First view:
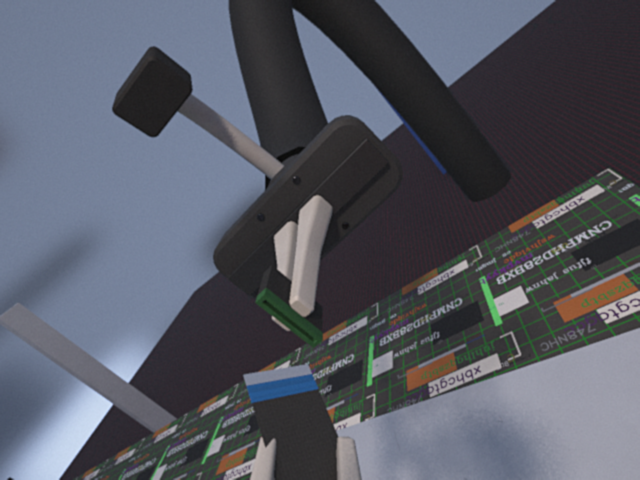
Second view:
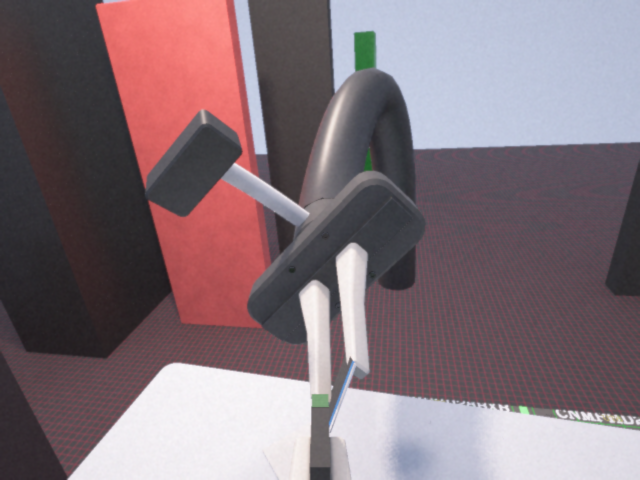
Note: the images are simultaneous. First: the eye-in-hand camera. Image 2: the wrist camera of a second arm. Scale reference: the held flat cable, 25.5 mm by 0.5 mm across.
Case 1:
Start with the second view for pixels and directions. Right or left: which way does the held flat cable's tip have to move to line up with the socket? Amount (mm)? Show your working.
Tip at (343, 398), socket at (320, 429)
Gap along the axis ≈ 16.3 mm
Pushed straight in, it lands at (345, 436)
Its miss has a component of 25.6 px right
Scale that way ≈ 3.06 px/mm
Offset = 25.6 / 3.06 = 8.4 mm
=> Left, 8.4 mm

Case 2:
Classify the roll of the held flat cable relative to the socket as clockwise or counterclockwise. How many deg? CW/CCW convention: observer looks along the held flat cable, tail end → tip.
Counterclockwise, 22 degrees

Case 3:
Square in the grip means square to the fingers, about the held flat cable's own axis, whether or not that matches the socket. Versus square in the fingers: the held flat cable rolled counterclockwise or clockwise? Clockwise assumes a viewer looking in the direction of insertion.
Clockwise

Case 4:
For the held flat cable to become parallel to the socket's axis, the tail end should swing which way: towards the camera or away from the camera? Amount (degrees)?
Towards, 33 degrees

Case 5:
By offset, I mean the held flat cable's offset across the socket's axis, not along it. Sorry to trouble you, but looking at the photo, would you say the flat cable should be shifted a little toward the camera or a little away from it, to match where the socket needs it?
toward

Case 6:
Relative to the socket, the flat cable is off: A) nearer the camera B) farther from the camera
B
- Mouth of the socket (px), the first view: (289, 322)
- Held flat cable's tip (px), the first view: (277, 369)
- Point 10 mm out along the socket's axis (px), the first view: (287, 338)
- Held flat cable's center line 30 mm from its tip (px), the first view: (309, 456)
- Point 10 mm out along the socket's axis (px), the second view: (320, 405)
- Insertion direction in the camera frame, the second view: [0.00, 0.40, -0.92]
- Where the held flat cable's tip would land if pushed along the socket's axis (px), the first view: (281, 340)

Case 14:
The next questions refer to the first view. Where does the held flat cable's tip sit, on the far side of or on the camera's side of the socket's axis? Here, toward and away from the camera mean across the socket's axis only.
Far side

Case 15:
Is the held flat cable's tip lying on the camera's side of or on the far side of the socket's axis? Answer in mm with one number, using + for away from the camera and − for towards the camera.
8.9

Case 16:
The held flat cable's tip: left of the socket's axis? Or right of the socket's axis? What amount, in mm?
Left, 2.2 mm

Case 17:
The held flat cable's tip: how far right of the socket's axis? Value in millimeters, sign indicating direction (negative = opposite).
-2.2
